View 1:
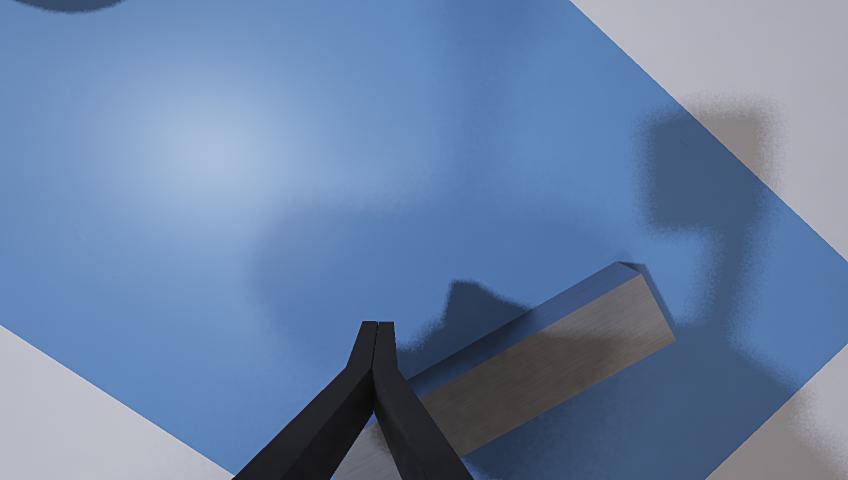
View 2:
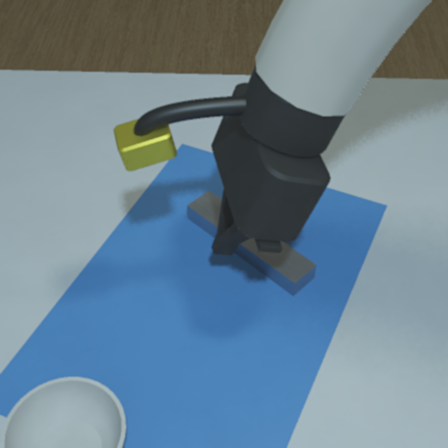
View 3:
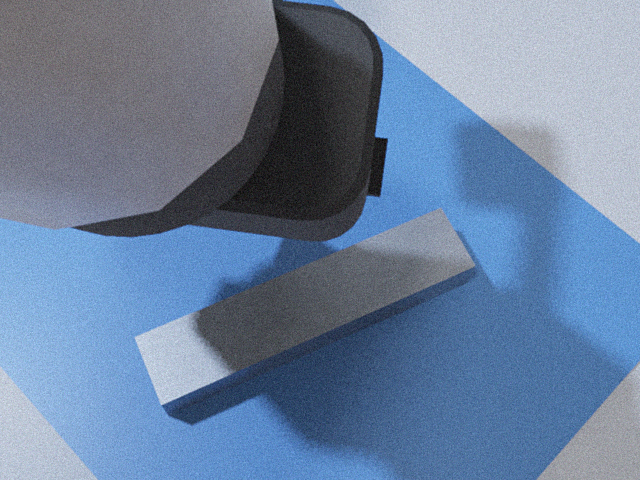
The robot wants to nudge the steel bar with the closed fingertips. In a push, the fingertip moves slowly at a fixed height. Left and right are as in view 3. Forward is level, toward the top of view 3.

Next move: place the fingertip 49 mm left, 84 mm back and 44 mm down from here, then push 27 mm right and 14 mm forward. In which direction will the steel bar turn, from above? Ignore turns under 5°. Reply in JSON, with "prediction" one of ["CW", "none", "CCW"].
{"prediction": "none"}
